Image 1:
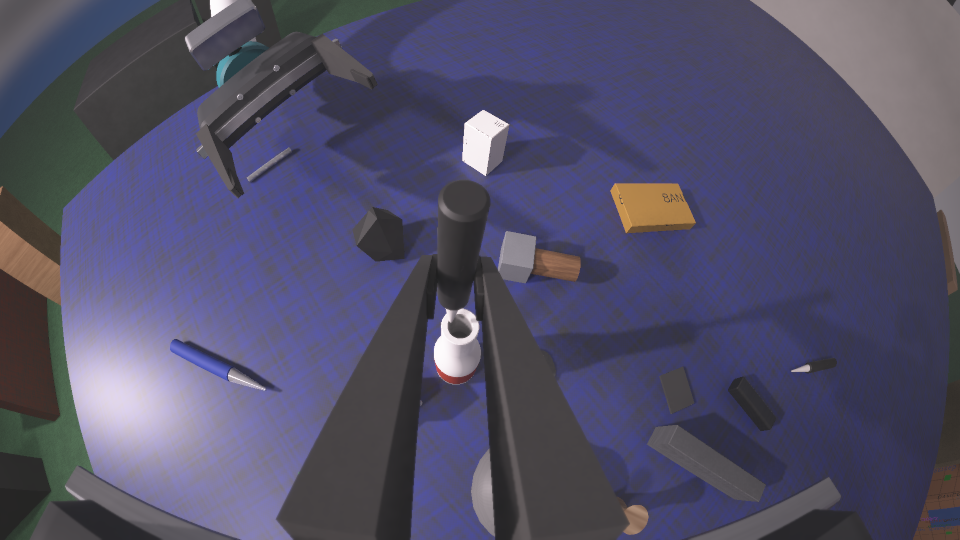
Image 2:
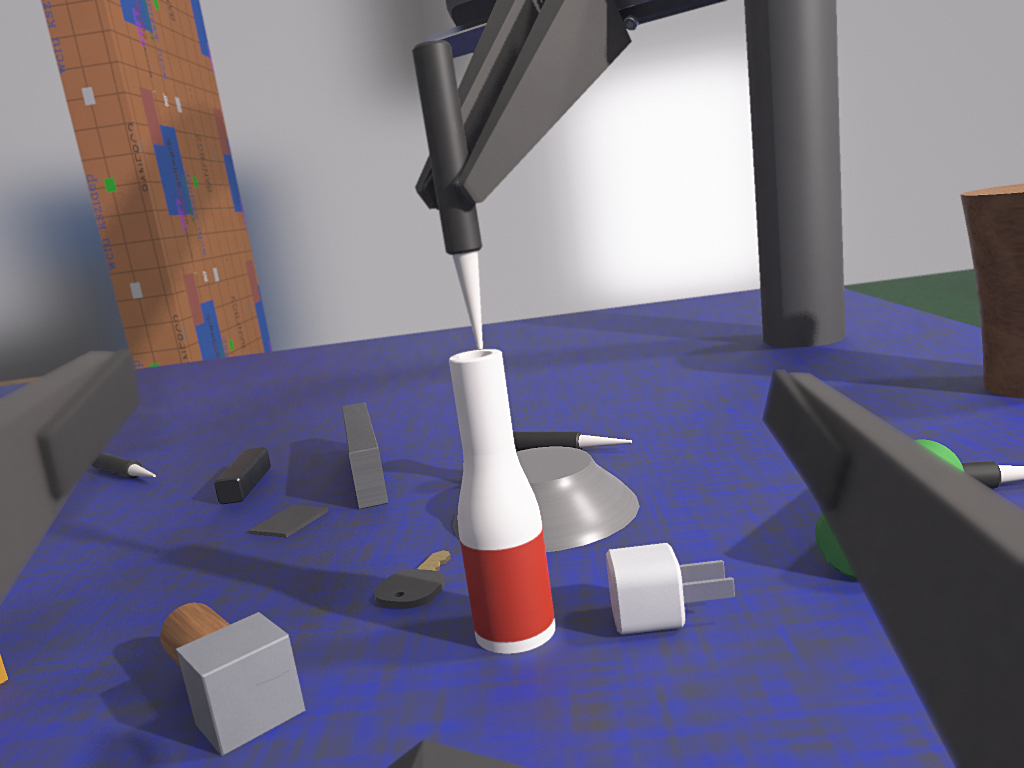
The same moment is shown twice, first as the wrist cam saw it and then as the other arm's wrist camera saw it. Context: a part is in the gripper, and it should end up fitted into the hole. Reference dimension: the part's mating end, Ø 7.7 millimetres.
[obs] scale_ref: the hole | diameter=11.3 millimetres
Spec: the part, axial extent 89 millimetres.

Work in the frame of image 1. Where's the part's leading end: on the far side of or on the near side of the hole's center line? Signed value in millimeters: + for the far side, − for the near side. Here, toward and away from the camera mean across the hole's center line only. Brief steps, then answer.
Image 1: lower end at [450, 320], hole at [460, 326]
Image 2: lower end at [480, 348], hole at [475, 354]
Let g be the gap along the axis, d the offset away from image 1's camera, and s the offset to the right in image 1
s ≈ -4.2 mm
In image 1 it looks 1.9 mm out along the axis: 0.28 g + 0.96 d + 0.05 s = 1.9
In image 2 it looks 1.7 mm out along the axis: 0.98 g - 0.13 d + 0.13 s = 1.7
Solving: g = 2.5 mm, d = 1.5 mm
Answer: 1.5

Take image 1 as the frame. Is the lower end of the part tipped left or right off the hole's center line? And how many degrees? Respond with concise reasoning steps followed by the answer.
Lower end at [450, 320]
50 mm back along its center line: [456, 272]
If it were straight, that would be at [452, 272]
The difference has a component of 3.9 px right
At about 3.29 px/mm, that's 3.9 / 3.29 = 1.2 mm
Its top leans asin(1.2 / 50) = 1° that way, so its lower end points left
Answer: Left, 1°

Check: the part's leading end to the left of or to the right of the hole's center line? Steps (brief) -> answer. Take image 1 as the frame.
Lower end at [450, 320], hole at [460, 326]
Gap along the axis ≈ 2.5 mm
Pushed straight in, it lands at [450, 322]
Its miss has a component of 9.6 px left
Scale that way ≈ 2.29 px/mm
Offset = 9.6 / 2.29 = 4.2 mm
Answer: Left

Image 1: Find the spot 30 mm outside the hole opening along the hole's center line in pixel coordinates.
[462, 303]

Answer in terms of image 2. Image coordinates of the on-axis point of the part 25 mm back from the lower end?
[467, 267]

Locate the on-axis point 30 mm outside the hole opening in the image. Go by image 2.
[461, 259]

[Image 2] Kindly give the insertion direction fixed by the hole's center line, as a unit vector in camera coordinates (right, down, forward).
[0.13, 0.96, 0.24]

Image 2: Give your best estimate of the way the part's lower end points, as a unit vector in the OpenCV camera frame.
[0.15, 0.96, 0.22]

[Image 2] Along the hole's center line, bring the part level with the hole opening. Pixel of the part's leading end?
[481, 356]

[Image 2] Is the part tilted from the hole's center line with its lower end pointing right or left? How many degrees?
Right, 1°
